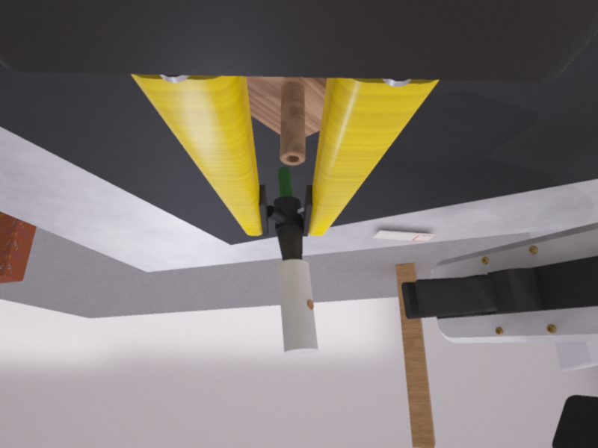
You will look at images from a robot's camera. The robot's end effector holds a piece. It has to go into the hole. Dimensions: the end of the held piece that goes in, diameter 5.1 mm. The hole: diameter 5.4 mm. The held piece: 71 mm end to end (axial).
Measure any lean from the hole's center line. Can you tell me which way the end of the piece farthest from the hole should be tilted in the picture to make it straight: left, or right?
Left
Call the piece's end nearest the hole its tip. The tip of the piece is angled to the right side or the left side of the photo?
It is angled to the left side.
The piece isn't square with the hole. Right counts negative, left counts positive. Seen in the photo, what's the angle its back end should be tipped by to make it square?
5°
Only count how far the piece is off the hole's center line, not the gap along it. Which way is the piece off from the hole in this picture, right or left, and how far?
Left, 4 mm
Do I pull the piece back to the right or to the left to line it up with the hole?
right
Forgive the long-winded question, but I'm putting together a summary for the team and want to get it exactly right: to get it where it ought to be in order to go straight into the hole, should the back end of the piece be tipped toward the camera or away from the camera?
Away
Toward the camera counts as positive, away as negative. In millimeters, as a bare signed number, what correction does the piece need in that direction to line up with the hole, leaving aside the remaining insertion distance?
-4
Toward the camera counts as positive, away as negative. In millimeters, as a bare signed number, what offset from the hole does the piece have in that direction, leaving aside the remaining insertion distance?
4
